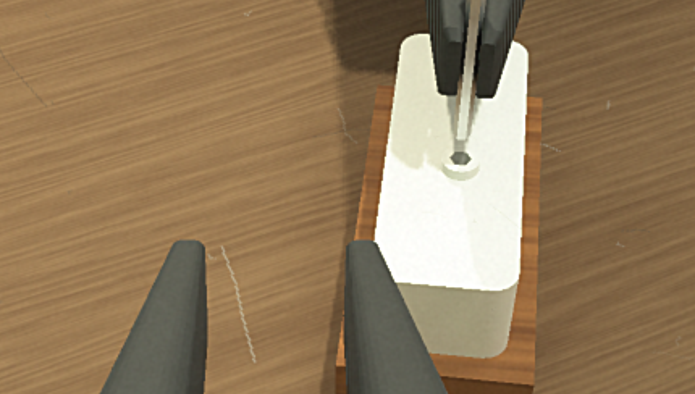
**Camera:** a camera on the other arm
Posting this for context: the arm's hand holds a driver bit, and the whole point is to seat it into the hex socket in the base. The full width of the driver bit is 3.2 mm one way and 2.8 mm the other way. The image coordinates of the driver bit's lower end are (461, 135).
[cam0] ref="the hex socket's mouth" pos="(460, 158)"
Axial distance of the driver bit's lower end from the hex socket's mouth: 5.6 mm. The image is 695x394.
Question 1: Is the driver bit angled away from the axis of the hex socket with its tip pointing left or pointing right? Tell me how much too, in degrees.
0°
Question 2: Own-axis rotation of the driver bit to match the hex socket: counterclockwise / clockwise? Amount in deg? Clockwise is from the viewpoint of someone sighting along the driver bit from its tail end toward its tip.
Unclear from this view: probably between 18° clockwise and 14° counterclockwise. A closer look or another angle would help.
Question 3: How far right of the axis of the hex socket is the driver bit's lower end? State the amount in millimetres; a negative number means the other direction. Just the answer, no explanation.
-0.3
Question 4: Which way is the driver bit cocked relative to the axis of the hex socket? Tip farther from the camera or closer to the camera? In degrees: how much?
0°
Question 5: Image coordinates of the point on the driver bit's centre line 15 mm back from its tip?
(468, 69)
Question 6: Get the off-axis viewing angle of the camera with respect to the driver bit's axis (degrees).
48
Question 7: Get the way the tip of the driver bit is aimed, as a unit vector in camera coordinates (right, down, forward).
[0.02, 0.65, 0.76]
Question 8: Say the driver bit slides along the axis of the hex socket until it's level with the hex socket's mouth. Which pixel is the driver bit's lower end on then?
(458, 158)
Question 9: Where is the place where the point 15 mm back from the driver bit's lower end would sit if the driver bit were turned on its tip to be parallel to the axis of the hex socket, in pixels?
(468, 69)
